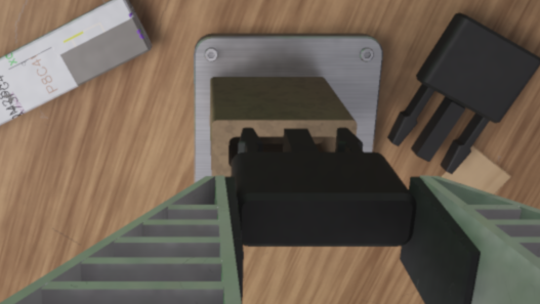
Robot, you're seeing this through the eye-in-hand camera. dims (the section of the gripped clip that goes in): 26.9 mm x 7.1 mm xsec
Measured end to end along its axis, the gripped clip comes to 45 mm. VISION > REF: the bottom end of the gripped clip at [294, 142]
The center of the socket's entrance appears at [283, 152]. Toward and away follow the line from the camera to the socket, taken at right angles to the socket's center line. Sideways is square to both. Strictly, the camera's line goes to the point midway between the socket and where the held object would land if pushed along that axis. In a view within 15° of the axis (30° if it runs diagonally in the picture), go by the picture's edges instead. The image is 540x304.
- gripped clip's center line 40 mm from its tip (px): [321, 211]
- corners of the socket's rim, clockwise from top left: [228, 136], [339, 136], [336, 168], [228, 168]
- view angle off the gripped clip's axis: 19 deg
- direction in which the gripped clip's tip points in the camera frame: [0.00, -0.41, 0.91]
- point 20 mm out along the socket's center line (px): [292, 179]
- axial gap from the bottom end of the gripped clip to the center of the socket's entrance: 19.4 mm
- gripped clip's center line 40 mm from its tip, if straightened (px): [321, 211]
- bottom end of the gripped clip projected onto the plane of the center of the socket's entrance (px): [285, 119]
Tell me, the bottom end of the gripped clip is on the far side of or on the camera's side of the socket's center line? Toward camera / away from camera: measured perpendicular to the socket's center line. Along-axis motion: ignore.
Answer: camera's side
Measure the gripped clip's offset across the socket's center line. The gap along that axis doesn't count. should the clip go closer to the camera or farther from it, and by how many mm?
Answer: farther from the camera, 8.2 mm
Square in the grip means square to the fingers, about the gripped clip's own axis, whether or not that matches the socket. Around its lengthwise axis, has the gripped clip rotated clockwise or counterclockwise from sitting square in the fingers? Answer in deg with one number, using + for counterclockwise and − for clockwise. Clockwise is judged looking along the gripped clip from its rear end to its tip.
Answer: 0
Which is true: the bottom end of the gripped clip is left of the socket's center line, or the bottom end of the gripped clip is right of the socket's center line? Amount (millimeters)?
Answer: right, 3.4 mm
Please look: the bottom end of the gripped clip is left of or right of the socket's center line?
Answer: right
